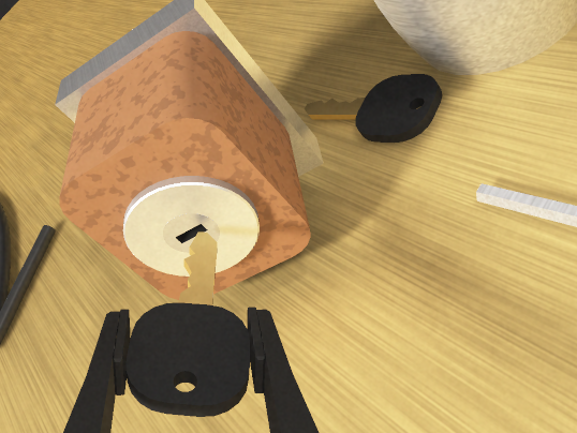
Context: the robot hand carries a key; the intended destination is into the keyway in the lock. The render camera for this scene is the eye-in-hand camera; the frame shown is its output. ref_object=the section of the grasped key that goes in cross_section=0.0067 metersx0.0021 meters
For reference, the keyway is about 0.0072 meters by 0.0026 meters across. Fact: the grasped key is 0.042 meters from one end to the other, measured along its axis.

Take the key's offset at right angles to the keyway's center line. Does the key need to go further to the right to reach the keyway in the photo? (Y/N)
N

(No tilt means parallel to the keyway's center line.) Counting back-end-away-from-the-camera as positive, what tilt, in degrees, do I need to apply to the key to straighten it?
5.6 degrees

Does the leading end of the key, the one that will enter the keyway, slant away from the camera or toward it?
away

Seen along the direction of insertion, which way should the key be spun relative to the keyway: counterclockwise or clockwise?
It should be spun counterclockwise.

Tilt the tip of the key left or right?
Left

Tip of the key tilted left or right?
Right

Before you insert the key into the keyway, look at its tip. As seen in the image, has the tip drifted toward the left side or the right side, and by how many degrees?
The right side, 6.1 degrees

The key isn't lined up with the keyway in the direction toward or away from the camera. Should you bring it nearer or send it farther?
Farther
